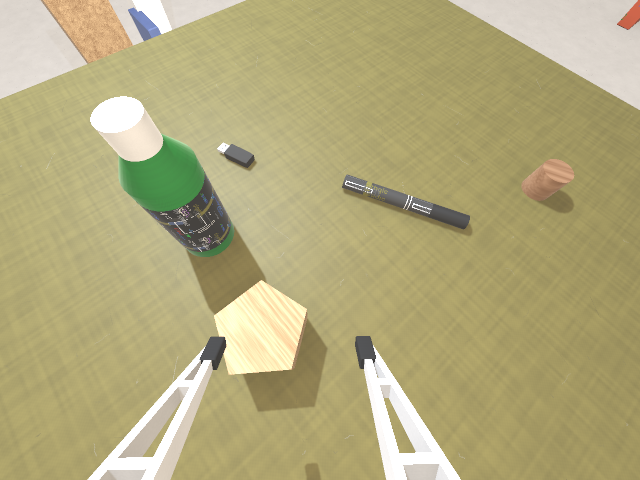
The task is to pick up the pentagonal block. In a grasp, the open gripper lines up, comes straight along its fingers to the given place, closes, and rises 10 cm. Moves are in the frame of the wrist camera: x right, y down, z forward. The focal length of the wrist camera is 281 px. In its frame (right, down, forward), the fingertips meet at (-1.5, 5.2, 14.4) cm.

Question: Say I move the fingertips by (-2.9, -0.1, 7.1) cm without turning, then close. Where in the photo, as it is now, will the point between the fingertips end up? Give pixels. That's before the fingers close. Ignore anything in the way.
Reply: (262, 306)

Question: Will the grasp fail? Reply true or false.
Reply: true

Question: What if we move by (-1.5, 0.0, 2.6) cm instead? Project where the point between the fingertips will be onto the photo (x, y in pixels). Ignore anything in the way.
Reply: (270, 325)

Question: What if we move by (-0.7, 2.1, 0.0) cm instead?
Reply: (277, 381)
